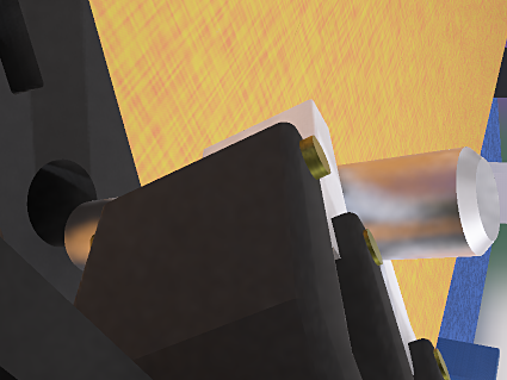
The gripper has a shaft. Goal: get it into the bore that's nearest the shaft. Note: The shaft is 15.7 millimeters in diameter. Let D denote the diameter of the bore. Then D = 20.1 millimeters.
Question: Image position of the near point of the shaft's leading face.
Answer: (66, 238)
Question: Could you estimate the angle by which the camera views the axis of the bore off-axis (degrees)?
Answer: 41 deg
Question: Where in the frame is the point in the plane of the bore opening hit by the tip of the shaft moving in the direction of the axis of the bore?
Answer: (66, 237)
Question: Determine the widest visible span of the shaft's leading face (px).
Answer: 53 px
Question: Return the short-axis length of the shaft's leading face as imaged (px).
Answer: 43 px
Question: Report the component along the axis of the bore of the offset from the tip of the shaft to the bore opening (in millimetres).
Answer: 6.9 mm
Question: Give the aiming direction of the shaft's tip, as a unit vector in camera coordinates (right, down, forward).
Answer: [-0.82, 0.13, 0.56]
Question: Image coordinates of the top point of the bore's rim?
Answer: (64, 159)
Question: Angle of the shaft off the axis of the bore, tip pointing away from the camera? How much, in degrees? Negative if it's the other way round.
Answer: 4
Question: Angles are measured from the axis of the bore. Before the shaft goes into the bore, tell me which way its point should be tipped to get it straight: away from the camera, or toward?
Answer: Toward
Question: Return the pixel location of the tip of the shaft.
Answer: (88, 237)
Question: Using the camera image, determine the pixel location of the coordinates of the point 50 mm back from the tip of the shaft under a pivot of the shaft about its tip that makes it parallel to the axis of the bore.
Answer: (286, 235)
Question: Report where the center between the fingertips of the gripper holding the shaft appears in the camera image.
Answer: (294, 185)
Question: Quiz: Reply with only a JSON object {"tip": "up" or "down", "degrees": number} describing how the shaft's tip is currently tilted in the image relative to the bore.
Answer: {"tip": "down", "degrees": 3}
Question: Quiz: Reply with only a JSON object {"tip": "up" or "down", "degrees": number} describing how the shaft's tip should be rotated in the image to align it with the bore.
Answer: {"tip": "up", "degrees": 3}
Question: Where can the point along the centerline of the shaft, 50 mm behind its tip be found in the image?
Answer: (275, 219)
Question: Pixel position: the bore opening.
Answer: (64, 203)
